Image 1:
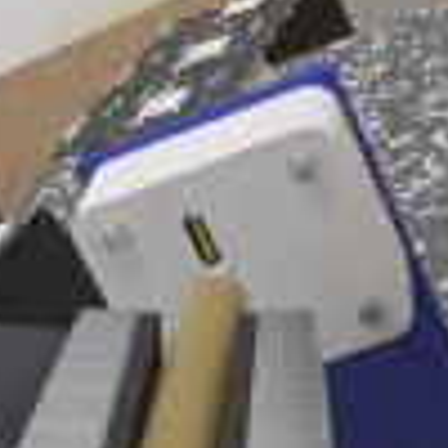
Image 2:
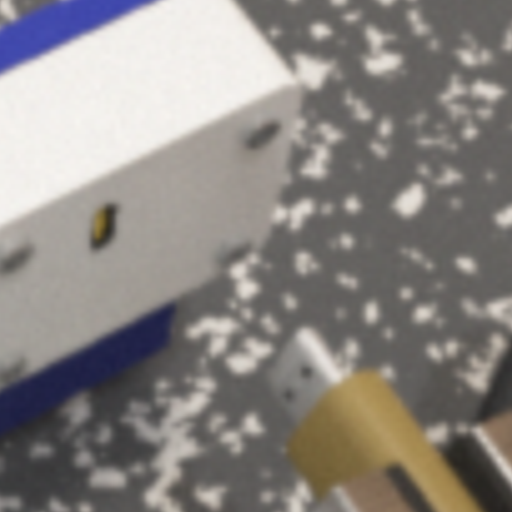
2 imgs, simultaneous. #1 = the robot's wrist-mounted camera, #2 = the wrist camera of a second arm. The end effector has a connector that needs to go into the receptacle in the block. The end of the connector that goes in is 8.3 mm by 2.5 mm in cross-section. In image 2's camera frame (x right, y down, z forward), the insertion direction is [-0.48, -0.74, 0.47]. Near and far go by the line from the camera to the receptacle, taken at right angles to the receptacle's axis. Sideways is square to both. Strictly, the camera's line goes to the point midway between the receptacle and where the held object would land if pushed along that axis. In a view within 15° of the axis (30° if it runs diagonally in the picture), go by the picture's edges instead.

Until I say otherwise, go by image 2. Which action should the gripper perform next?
Turn the connector 23° counterclockwise, as seen from its rear end. Move the connector 7.3 mm left. Then slide it straight in.
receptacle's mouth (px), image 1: (201, 240)
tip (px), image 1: (223, 292)
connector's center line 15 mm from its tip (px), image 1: (207, 364)
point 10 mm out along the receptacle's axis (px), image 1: (193, 278)
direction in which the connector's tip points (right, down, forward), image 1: [0.03, -0.33, 0.94]
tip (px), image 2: (288, 353)
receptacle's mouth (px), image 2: (103, 227)
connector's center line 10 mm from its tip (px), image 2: (347, 435)
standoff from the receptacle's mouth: 21.8 mm
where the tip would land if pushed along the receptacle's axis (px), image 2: (163, 183)
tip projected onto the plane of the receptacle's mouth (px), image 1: (238, 207)
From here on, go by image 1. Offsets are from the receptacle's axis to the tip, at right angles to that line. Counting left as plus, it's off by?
-4.0 mm
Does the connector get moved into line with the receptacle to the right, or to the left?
left
